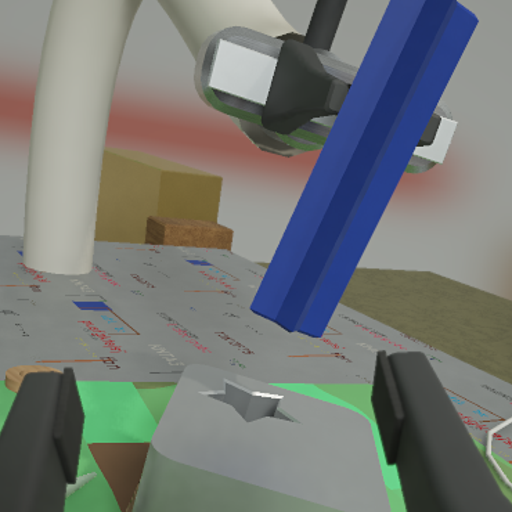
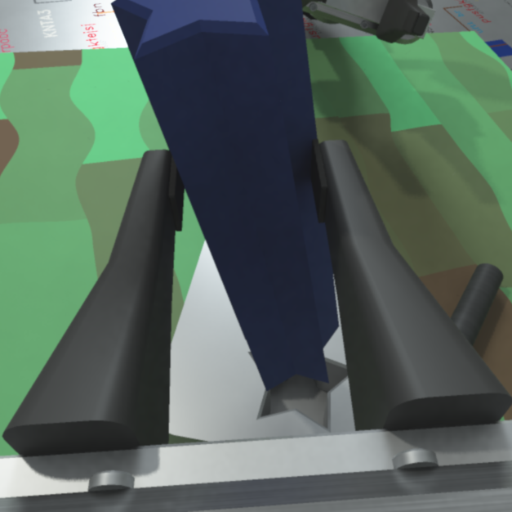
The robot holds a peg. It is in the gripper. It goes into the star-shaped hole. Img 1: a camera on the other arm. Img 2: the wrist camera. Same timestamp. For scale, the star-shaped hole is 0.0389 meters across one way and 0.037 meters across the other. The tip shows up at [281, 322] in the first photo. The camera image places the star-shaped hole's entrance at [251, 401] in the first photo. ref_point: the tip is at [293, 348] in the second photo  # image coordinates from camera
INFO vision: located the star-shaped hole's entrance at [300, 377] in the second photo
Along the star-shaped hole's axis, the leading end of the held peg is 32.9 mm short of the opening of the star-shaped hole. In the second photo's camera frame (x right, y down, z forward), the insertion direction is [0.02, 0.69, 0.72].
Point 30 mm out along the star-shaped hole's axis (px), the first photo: [273, 331]
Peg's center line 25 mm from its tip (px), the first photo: [310, 262]
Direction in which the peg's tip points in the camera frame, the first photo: [-0.42, 0.85, 0.32]
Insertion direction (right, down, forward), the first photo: [-0.29, 0.88, 0.39]
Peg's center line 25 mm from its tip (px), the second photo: [283, 309]
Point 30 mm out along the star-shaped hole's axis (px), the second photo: [302, 337]
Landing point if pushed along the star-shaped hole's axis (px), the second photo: [291, 392]
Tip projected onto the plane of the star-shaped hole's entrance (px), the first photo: [257, 398]
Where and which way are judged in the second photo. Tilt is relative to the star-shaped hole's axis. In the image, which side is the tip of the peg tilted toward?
Right
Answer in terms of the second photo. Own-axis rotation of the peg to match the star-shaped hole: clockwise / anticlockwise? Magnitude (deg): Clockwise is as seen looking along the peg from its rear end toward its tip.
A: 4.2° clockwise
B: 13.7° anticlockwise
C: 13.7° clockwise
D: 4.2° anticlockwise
C
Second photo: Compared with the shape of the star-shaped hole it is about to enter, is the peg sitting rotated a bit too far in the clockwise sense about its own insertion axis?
No
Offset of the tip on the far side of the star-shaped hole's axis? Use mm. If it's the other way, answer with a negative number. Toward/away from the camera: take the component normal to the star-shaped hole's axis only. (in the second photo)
-5.9
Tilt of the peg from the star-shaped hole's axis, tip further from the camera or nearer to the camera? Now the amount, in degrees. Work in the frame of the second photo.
2.6° further
